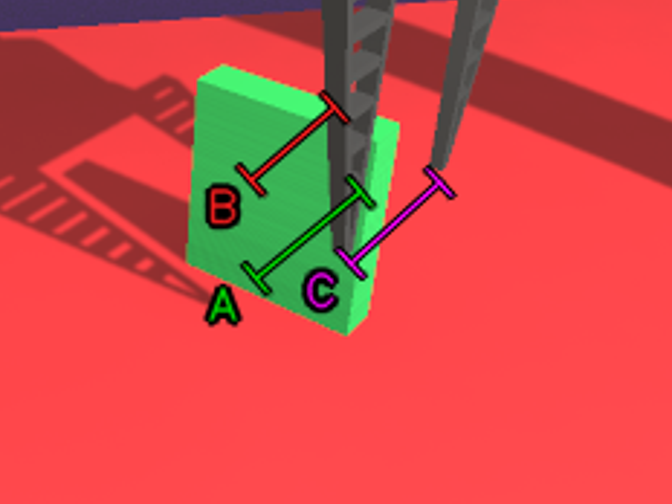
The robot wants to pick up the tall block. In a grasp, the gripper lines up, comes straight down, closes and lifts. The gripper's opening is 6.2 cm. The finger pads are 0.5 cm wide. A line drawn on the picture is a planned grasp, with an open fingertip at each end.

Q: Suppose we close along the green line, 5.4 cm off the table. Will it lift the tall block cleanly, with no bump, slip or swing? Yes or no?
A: No
